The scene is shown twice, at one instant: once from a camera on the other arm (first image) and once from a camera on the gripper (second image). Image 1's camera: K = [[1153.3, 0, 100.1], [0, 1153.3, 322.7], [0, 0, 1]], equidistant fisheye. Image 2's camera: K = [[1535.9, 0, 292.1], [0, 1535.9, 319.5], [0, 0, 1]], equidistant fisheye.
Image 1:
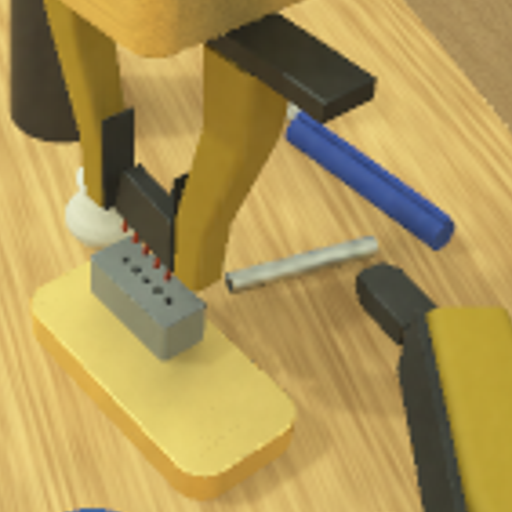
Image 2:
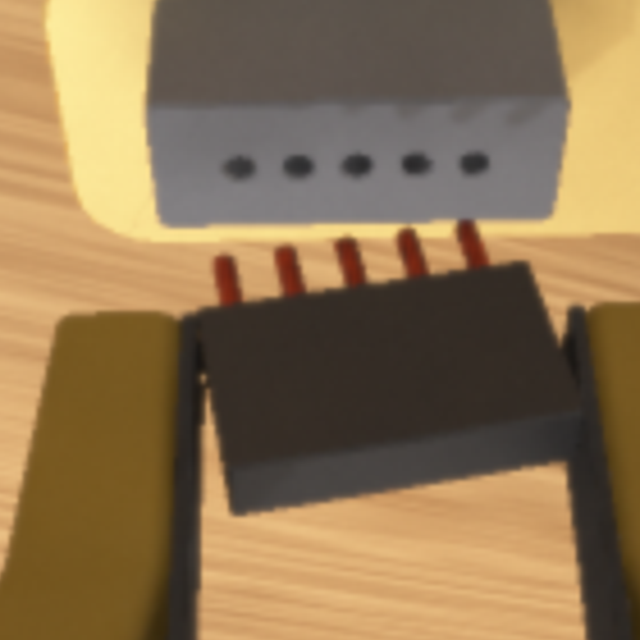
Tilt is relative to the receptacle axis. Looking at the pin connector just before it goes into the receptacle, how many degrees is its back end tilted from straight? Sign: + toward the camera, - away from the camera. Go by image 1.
+5.0°
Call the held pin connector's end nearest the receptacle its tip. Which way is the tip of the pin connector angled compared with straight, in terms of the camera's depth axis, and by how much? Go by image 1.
Away from the camera, 5.0°
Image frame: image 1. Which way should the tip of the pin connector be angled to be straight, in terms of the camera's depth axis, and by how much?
Toward the camera, 5.0°
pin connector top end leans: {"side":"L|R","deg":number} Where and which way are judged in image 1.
{"side":"R","deg":9.3}
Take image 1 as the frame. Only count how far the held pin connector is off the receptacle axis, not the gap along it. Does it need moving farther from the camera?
No.
